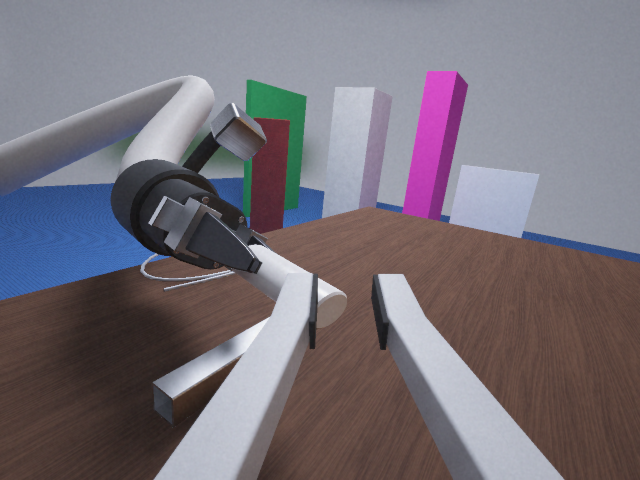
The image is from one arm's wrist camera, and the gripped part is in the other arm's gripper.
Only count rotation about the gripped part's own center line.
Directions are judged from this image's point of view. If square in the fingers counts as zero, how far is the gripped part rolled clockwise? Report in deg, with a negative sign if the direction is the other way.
-30

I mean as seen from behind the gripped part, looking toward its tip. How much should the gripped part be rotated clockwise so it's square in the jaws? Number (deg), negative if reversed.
-30

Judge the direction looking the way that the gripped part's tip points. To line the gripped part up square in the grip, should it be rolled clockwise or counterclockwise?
Counterclockwise
